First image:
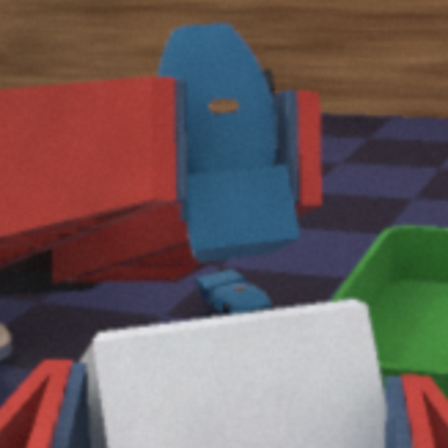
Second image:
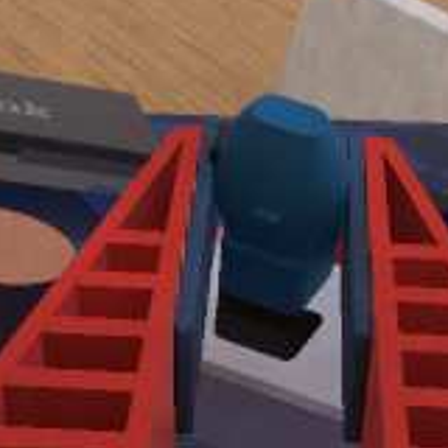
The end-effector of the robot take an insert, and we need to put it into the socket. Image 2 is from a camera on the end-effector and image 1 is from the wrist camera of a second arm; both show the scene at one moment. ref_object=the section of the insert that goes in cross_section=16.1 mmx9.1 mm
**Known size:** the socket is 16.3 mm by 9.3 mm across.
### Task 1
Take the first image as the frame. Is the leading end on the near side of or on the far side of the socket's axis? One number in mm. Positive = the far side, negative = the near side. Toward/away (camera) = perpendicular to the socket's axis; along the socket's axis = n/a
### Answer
0.0

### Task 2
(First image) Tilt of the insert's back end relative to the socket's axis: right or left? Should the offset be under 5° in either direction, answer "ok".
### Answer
ok

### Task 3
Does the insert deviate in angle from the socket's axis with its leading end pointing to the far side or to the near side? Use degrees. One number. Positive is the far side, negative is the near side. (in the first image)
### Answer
0

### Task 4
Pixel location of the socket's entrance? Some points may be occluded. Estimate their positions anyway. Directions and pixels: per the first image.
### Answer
(254, 327)

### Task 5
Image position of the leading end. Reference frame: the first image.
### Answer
(241, 251)

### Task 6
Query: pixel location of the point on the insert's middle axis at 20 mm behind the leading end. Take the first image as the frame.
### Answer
(217, 121)

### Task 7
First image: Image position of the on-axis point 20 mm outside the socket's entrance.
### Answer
(231, 193)

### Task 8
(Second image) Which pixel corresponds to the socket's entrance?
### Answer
(262, 323)

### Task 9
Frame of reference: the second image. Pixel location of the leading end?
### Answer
(268, 278)

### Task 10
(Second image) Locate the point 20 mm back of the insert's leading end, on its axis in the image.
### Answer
(280, 189)

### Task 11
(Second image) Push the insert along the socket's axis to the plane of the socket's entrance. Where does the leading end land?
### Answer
(262, 322)

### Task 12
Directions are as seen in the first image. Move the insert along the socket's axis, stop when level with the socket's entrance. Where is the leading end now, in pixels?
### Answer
(254, 327)
